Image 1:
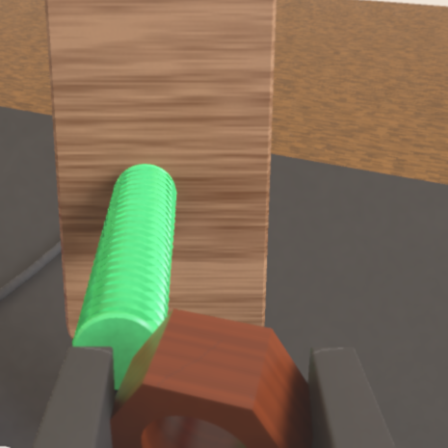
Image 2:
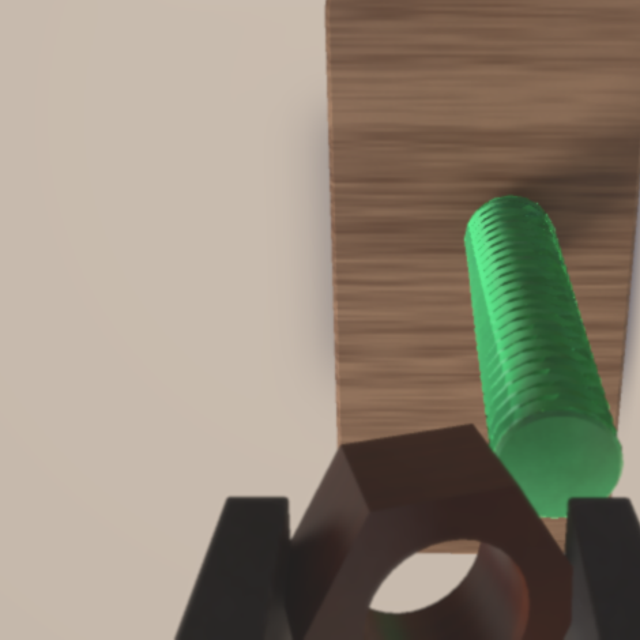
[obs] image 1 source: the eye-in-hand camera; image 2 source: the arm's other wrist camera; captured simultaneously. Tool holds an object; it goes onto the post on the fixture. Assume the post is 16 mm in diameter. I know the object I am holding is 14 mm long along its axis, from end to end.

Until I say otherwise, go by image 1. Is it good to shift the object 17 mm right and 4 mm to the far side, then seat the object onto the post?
No. That move goes the wrong way. Swing the object's tail end 15 degrees right and 12 degrees to the near side, pivoting on its leading end. Move the object 17 mm left and 4 mm to the far side. Then guide it straight on.
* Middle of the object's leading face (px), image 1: (222, 376)
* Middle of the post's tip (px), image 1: (117, 354)
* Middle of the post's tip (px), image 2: (558, 468)
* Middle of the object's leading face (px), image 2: (409, 541)
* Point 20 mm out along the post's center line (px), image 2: (588, 608)
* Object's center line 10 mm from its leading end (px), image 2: (437, 598)
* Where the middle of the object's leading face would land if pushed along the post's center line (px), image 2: (409, 487)
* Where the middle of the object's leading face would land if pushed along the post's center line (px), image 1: (221, 340)
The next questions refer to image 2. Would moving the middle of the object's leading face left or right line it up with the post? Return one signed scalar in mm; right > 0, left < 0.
18
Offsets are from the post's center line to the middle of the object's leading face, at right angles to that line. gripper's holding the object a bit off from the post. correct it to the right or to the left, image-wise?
to the right
